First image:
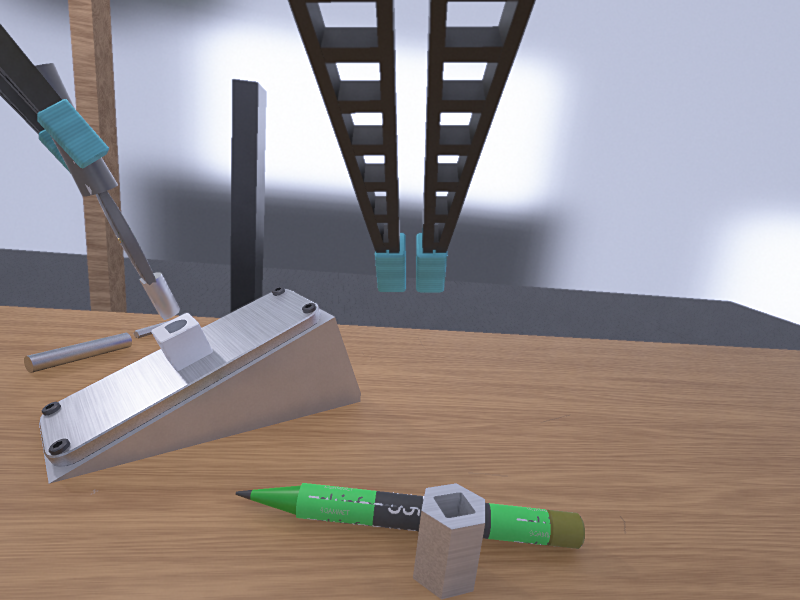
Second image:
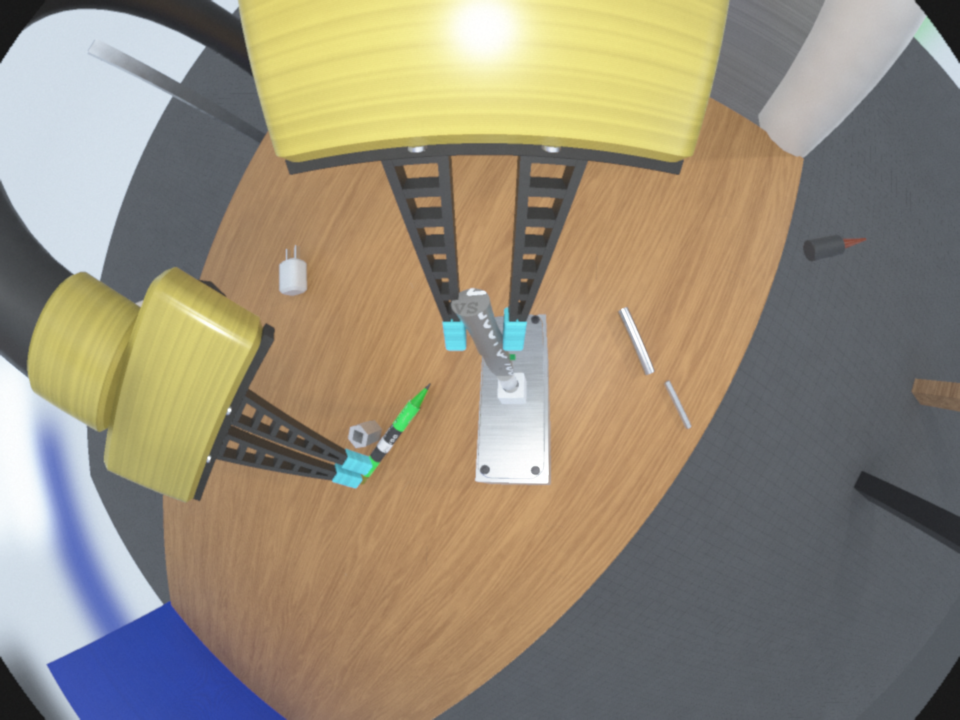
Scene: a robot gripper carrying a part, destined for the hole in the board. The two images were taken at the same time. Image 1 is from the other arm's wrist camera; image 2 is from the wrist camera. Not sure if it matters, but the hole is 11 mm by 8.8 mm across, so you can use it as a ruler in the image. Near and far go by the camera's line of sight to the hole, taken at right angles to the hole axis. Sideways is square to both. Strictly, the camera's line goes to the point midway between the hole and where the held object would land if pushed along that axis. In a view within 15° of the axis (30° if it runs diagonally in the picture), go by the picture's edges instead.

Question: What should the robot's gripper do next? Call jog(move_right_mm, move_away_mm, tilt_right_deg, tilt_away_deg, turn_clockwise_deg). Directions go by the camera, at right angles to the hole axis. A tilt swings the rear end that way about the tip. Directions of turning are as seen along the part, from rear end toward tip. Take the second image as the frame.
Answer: jog(0.1, 0.2, 0, 0, 0)
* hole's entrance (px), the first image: (174,326)
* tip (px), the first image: (168,314)
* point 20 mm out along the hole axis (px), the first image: (152,286)
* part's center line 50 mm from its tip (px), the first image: (107,202)
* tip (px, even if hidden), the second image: (509,382)
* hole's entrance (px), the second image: (510,385)
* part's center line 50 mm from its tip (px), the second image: (493,350)
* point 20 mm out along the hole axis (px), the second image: (505,374)
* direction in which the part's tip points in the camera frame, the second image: [0.23, 0.38, 0.90]
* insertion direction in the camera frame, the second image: [0.23, 0.37, 0.90]
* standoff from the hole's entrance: 6 mm
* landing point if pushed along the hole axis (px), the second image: (510,385)
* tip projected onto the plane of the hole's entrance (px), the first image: (174,326)
